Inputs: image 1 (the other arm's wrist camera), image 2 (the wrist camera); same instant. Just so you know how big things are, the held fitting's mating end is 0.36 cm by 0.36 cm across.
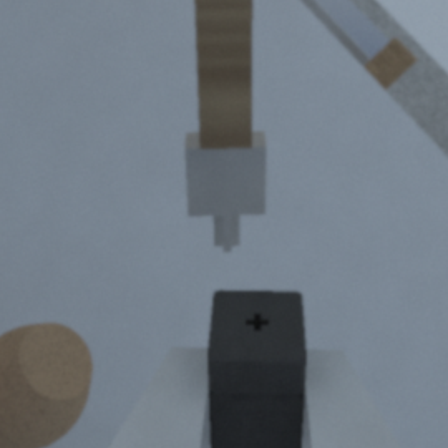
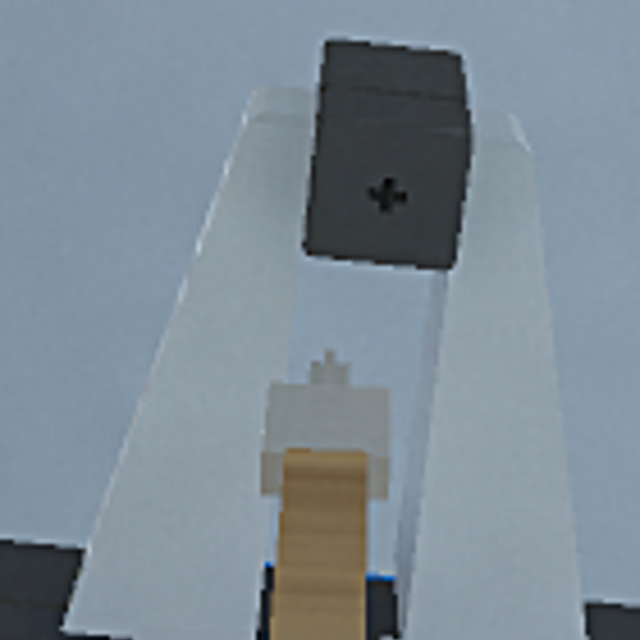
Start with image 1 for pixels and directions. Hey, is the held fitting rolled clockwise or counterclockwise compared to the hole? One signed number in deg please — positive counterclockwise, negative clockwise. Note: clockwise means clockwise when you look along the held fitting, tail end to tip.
4
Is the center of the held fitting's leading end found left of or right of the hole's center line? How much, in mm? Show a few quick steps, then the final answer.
Tip at (227, 243), hole at (257, 322)
Gap along the axis ≈ 21.7 mm
Pushed straight in, it lands at (228, 356)
Its miss has a component of 28.6 px left
Scale that way ≈ 6.3 px/mm
Offset = 28.6 / 6.3 = 4.5 mm
=> left, 4.5 mm
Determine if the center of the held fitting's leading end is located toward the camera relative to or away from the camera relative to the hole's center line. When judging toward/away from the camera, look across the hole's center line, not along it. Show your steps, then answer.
Image 1: tip at (227, 243), hole at (257, 322)
Image 2: tip at (330, 367), hole at (387, 195)
Let g be the gap along the axis, d the offset away from image 1's camera, and s the offset to the right in image 1
s ≈ -4.5 mm
In image 1 it looks 10.2 mm out along the axis: 0.7 g + 0.71 d + 0.02 s = 10.2
In image 2 it looks 14.9 mm out along the axis: 0.42 g - 0.9 d + 0.1 s = 14.9
Solving: g = 21.7 mm, d = -6.9 mm
=> toward
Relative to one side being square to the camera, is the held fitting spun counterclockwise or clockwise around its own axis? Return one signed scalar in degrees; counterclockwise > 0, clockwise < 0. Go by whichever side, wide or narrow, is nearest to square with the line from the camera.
1
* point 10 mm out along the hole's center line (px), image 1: (257, 274)
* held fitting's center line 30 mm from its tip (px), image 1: (224, 42)
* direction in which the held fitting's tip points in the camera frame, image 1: [0.00, 0.90, 0.44]
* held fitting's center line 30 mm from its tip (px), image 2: (320, 581)
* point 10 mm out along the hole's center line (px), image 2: (388, 241)
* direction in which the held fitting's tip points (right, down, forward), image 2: [0.00, -0.29, 0.96]
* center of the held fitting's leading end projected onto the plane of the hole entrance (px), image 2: (335, 255)
